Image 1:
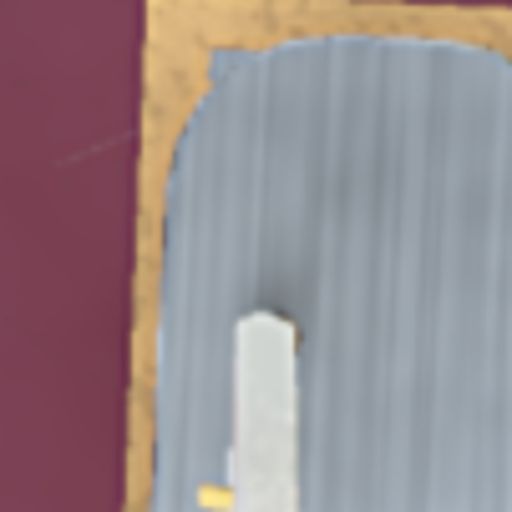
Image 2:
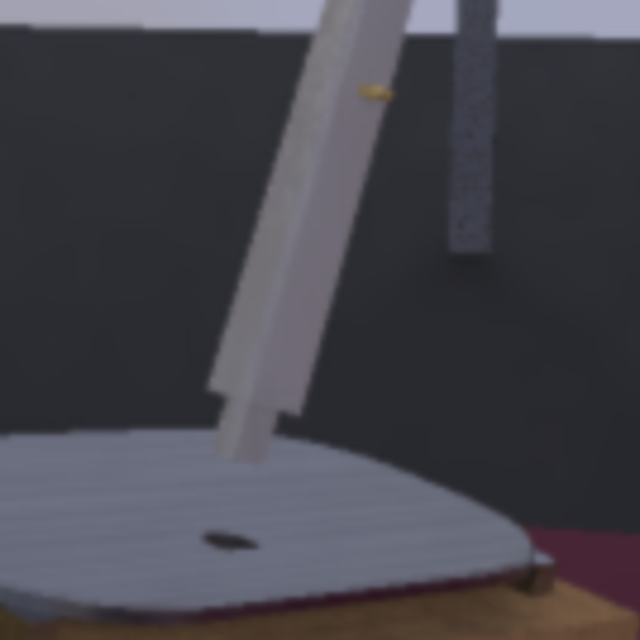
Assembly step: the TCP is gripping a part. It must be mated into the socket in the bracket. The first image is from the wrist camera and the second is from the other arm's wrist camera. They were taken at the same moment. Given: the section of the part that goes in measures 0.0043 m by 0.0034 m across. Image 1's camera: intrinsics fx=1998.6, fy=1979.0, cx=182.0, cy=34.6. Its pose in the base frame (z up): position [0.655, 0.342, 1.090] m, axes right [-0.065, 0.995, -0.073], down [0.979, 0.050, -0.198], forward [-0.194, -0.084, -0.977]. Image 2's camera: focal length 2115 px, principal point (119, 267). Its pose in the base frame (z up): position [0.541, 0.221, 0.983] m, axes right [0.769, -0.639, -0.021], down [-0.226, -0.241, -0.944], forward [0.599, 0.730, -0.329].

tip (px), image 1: (262, 334)
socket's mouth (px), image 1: (273, 339)
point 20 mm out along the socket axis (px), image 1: (263, 390)
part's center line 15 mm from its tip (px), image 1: (263, 407)
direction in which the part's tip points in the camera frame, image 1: [0.04, -0.25, 0.97]
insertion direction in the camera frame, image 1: [0.09, -0.06, 0.99]
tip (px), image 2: (237, 459)
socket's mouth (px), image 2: (231, 542)
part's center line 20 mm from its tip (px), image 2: (306, 220)
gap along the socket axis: 7.4 mm
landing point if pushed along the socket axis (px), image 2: (220, 547)
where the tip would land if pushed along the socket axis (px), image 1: (266, 318)
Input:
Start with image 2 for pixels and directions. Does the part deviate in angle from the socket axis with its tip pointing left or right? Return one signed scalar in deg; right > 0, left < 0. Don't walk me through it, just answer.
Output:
-5
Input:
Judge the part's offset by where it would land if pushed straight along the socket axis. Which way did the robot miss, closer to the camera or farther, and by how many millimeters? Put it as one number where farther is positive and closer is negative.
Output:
-2.0 mm
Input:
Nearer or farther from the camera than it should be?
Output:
nearer
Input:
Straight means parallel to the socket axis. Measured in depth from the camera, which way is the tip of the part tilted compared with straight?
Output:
Toward the camera
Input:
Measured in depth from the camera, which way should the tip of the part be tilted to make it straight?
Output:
Away from the camera
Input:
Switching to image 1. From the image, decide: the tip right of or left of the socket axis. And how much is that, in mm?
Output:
0.7 mm left
